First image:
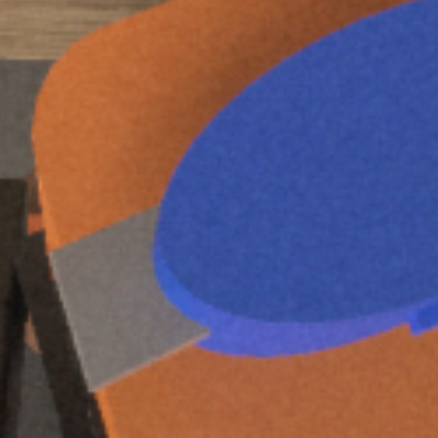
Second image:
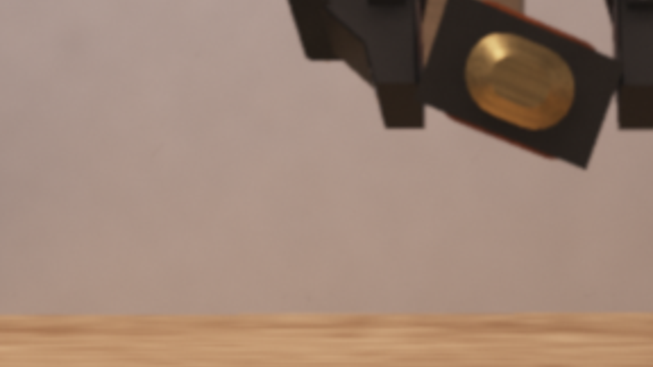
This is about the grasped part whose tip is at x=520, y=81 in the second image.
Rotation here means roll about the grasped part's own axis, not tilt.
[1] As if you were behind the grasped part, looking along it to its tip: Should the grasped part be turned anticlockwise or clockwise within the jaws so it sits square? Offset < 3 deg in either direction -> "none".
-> clockwise
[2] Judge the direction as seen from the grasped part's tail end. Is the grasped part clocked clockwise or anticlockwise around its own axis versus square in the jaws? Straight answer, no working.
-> anticlockwise
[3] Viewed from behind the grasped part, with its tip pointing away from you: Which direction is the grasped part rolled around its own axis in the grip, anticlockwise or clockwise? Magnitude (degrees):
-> 22 deg anticlockwise
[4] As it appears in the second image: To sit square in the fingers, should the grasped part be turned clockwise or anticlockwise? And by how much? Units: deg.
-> 22 deg anticlockwise
